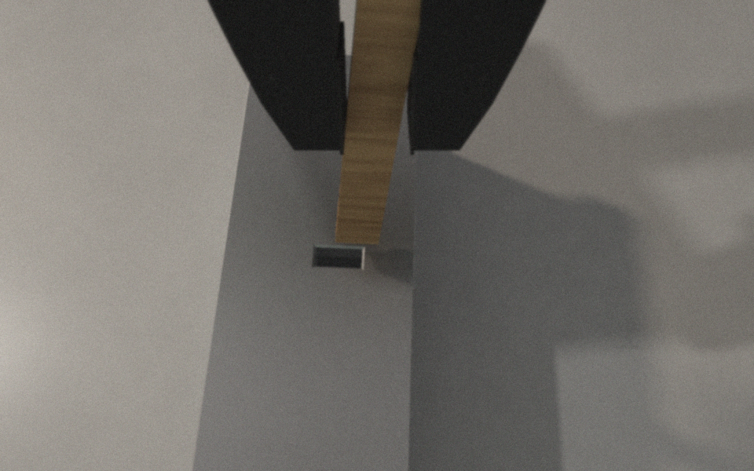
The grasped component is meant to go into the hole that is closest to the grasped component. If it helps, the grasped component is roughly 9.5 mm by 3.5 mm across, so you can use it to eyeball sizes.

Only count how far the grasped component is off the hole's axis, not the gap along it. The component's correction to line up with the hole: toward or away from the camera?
Toward
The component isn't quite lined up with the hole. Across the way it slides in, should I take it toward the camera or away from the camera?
toward
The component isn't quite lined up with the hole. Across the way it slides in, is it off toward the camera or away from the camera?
away
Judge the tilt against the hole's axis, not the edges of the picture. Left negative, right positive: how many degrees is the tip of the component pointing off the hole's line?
-8°
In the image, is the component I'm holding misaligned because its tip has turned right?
No
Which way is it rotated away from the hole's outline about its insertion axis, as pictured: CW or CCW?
CCW
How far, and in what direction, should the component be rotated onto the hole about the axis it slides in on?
3 degrees clockwise
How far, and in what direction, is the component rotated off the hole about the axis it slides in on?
3 degrees counterclockwise
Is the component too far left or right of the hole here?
right
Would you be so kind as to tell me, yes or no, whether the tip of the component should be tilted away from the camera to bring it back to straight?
Yes
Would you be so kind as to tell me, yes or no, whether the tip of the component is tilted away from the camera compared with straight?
No
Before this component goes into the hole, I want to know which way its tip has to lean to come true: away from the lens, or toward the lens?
Away from the lens
